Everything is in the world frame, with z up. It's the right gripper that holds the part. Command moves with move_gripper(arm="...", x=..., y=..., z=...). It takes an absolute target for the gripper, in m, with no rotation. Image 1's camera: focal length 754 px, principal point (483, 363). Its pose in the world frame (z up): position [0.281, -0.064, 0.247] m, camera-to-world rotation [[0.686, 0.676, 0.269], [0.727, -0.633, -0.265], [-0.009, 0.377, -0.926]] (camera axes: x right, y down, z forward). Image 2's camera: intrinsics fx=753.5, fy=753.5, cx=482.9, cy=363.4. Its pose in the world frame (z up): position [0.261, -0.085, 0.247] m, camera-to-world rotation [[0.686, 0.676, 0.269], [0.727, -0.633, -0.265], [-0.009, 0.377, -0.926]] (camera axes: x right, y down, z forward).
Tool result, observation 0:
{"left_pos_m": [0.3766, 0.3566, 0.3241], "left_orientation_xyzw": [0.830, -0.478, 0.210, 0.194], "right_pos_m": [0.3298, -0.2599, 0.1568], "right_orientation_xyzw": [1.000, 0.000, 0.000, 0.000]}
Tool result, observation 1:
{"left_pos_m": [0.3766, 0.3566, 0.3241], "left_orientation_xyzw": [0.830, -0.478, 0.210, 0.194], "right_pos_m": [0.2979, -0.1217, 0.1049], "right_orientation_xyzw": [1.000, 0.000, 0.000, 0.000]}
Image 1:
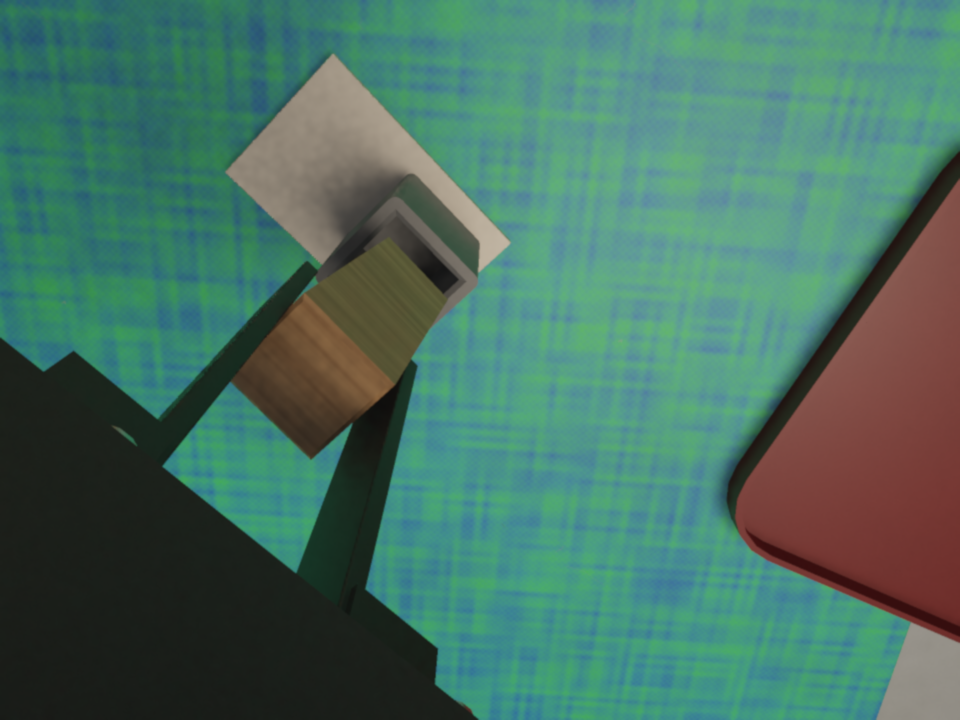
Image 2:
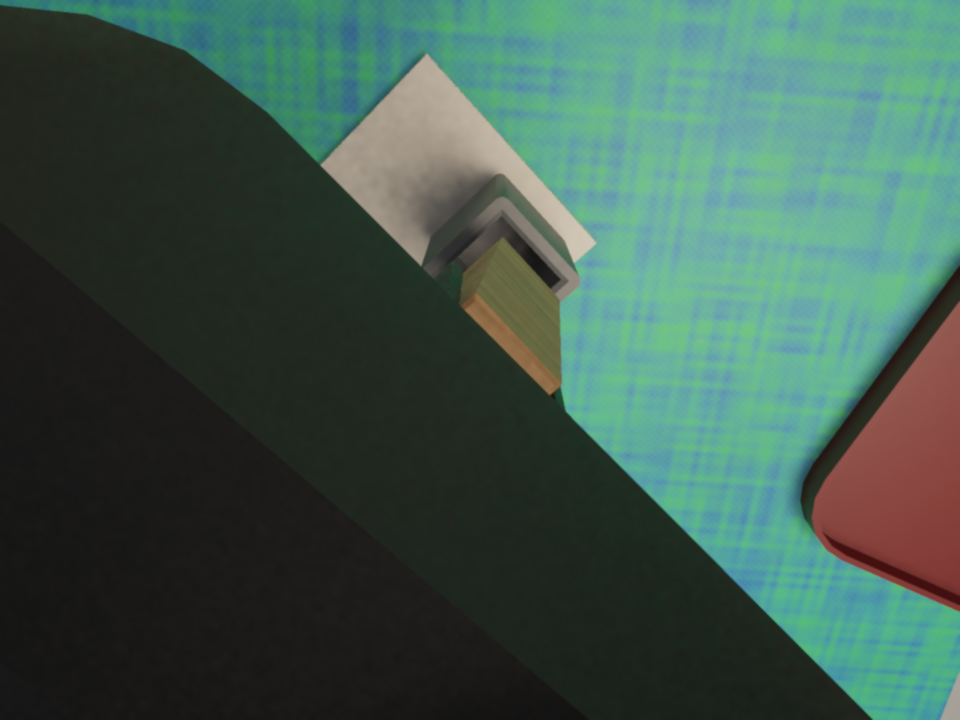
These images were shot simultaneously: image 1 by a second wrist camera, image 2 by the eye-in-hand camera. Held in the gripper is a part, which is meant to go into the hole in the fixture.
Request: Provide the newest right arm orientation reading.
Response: [1.000, 0.000, 0.000, 0.000]
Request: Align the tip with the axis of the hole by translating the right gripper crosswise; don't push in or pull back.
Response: move_gripper(arm="right", x=0.2979, y=-0.1219, z=0.1049)
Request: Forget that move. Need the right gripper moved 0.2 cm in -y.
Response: move_gripper(arm="right", x=0.2979, y=-0.1237, z=0.1049)
